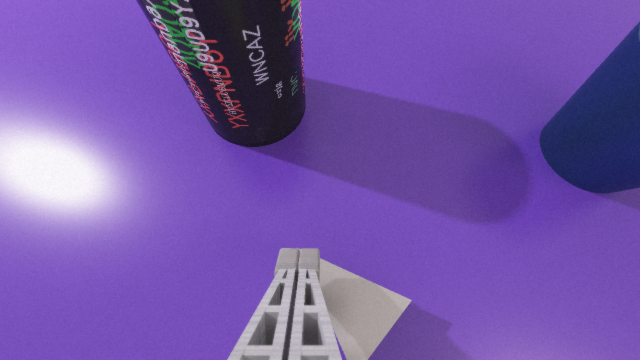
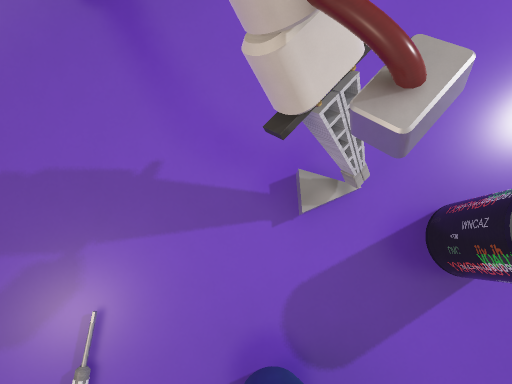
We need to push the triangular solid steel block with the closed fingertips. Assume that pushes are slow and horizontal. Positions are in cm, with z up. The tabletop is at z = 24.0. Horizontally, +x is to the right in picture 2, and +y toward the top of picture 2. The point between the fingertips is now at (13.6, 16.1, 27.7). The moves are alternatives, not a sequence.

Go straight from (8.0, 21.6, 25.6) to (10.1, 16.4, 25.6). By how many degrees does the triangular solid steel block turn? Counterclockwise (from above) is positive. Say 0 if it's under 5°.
25

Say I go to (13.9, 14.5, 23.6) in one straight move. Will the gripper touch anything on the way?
Yes.

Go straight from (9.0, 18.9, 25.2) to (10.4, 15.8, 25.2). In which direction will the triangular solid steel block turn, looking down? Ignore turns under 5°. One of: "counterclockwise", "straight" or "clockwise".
counterclockwise

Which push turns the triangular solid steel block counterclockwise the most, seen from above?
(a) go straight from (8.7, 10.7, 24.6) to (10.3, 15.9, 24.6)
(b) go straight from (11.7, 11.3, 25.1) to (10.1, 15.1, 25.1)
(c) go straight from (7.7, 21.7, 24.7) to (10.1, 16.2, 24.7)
(c)

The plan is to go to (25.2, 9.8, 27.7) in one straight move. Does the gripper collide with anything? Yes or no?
Yes
